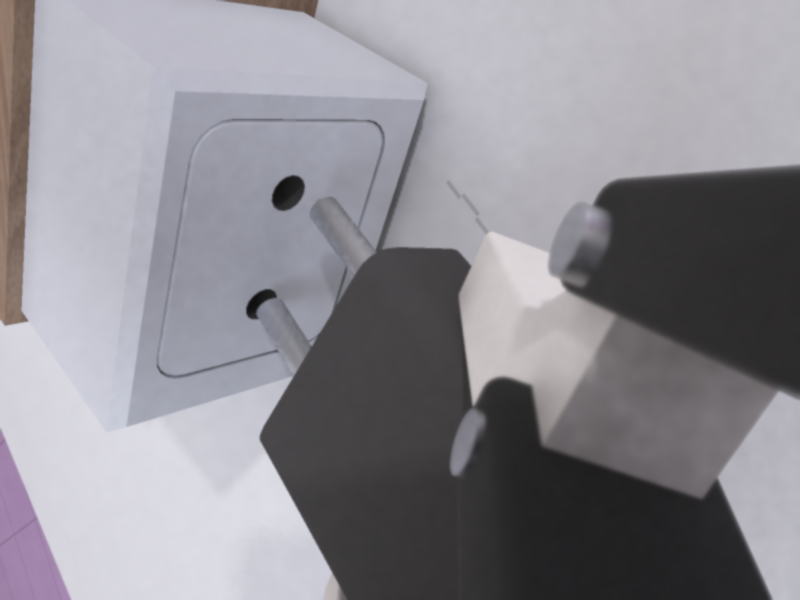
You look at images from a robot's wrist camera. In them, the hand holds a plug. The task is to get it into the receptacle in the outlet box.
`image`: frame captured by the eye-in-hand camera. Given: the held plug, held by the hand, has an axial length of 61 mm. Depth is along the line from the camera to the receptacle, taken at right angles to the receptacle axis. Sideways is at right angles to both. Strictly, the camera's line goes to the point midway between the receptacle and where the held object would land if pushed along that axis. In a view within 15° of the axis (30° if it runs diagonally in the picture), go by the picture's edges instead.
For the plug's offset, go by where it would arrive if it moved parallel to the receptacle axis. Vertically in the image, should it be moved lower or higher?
Lower
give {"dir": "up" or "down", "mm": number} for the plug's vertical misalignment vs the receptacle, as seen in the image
{"dir": "up", "mm": 1.1}
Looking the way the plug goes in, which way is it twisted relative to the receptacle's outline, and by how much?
Clockwise, 6°
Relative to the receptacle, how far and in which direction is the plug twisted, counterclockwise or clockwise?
It's twisted 6° clockwise.
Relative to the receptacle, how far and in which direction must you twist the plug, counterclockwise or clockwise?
Twist it 6° counterclockwise.
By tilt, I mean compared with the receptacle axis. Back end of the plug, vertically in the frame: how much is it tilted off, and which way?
11°, down
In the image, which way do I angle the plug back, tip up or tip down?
Tip down
